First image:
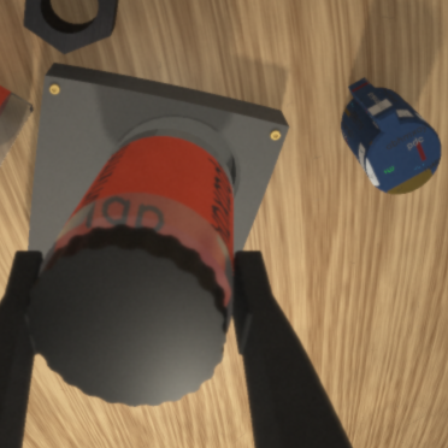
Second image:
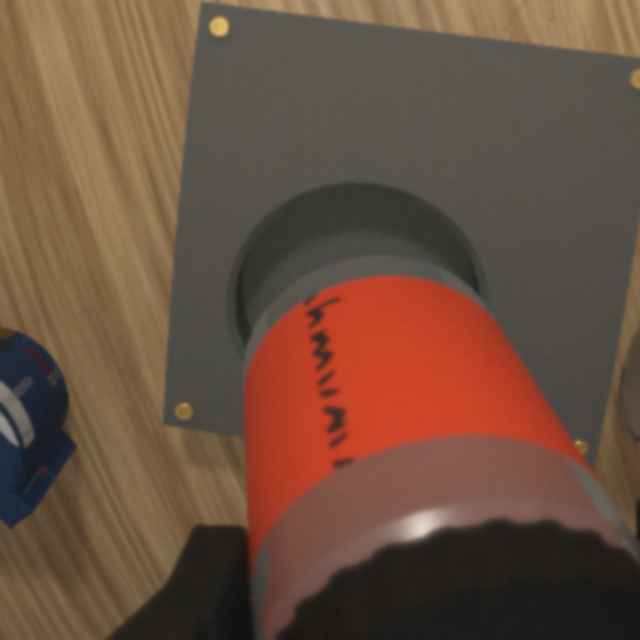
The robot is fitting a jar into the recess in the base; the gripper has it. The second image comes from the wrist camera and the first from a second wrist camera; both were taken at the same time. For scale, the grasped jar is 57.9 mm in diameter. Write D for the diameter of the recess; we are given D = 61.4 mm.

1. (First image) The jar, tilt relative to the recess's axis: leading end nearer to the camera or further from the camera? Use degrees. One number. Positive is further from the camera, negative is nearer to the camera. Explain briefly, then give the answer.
Leading end at (167, 190)
50 mm back along its center line: (150, 245)
If it were straight, that would be at (166, 263)
The difference has a component of 16.0 px nearer to the camera
At about 2.22 px/mm, that's 16.0 / 2.22 = 7.2 mm
Its back end leans asin(7.2 / 50) = 8° that way, so its leading end points further from the camera
Final answer: +8

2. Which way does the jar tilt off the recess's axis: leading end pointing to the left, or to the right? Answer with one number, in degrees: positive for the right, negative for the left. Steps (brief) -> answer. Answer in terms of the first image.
Leading end at (167, 190)
50 mm back along its center line: (150, 245)
If it were straight, that would be at (166, 263)
The difference has a component of 15.6 px to the left
At about 2.82 px/mm, that's 15.6 / 2.82 = 5.5 mm
Its back end leans asin(5.5 / 50) = 6° that way, so its leading end points to the right
Final answer: +6

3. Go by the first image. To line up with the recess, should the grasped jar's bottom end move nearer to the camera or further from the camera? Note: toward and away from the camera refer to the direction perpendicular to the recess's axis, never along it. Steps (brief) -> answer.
The first image: leading end at (167, 190), recess at (173, 176)
The second image: leading end at (373, 370), recess at (357, 311)
Let g be the gap along the axis, d the offset away from the first image's camera, and s the offset to the right in the first image
s ≈ -2.8 mm
In the first image it looks 6.1 mm out along the axis: 0.49 g + 0.87 d + 0.01 s = 6.1
In the second image it looks 13.3 mm out along the axis: 0.31 g - 0.94 d + 0.12 s = 13.3
Solving: g = 24.1 mm, d = -6.5 mm
Final answer: Further
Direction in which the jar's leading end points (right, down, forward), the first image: [0.17, -0.47, 0.87]
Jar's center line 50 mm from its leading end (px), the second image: (415, 505)
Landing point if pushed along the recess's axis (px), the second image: (372, 334)
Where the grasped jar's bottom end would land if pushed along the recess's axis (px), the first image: (167, 165)
